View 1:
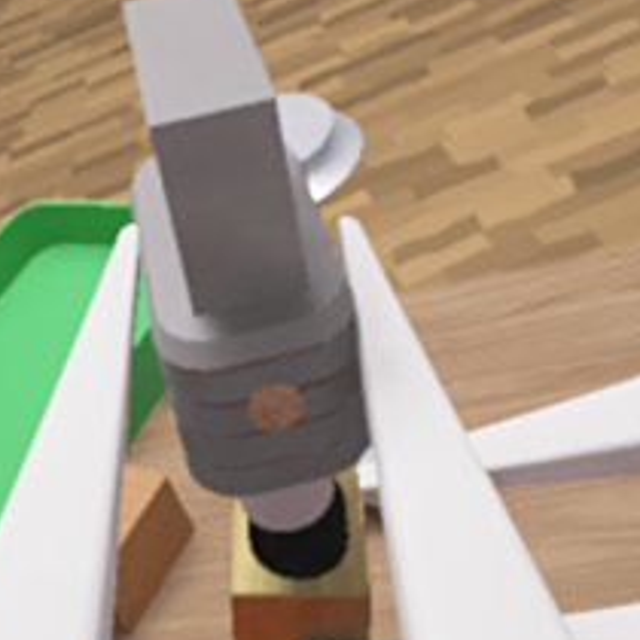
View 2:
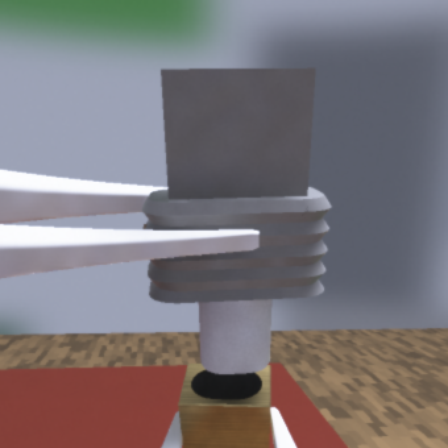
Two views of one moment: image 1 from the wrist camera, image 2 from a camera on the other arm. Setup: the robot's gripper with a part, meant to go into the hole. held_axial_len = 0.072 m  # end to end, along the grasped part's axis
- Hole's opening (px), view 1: [297, 518]
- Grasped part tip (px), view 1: [281, 477]
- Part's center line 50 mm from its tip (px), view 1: [224, 201]
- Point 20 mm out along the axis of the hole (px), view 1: [296, 421]
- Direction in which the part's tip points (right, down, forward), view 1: [0.17, 0.86, 0.48]
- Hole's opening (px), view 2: [226, 383]
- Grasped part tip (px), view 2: [235, 362]
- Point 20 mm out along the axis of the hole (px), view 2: [224, 323]
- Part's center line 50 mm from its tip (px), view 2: [235, 178]
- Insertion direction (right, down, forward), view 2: [0.03, 0.82, 0.56]
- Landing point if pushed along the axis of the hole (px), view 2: [235, 378]
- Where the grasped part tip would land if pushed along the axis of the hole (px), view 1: [282, 504]
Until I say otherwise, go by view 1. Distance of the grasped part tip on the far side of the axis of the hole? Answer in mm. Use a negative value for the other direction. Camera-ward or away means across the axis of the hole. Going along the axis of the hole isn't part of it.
2.5
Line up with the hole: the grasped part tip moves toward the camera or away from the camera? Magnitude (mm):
Toward, 2.5 mm
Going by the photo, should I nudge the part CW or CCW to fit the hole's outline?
Nudge it 10° CW.
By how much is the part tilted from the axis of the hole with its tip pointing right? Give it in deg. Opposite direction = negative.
8
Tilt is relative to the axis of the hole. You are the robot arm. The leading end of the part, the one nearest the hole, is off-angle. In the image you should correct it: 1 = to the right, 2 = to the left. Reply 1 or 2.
2
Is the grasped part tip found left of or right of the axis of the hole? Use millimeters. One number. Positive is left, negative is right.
2.2
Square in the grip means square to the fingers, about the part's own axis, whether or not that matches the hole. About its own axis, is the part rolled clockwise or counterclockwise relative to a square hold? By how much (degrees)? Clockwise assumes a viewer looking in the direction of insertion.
Counterclockwise, 9°
